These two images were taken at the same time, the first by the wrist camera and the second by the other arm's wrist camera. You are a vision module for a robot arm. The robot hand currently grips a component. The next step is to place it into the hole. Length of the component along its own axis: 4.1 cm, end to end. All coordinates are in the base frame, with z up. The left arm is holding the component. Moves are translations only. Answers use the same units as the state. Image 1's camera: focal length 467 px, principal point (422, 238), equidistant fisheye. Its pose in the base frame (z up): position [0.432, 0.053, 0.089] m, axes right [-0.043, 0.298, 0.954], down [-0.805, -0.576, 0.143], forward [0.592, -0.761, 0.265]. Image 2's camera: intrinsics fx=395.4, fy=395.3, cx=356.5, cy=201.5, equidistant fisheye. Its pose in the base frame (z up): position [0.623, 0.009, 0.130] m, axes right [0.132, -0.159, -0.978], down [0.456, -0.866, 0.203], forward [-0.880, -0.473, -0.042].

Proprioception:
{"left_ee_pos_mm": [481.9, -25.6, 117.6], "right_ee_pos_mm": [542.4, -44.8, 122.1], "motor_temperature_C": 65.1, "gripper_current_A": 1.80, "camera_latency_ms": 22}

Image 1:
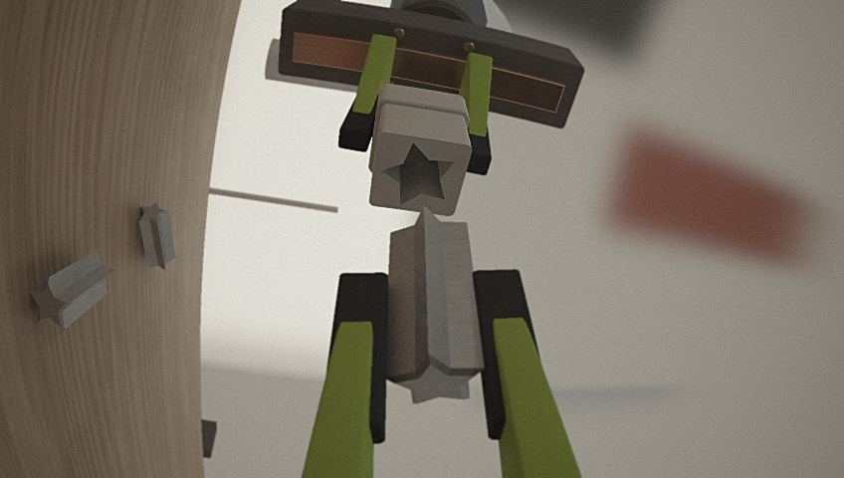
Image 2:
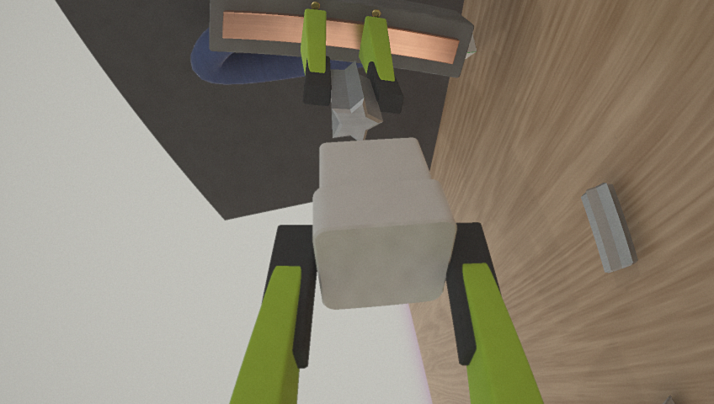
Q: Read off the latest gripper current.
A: 1.80 A

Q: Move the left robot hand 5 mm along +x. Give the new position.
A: [486.9, -25.6, 117.6]

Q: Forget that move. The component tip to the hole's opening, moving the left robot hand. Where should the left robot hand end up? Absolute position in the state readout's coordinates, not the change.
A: [508.3, -33.7, 118.4]
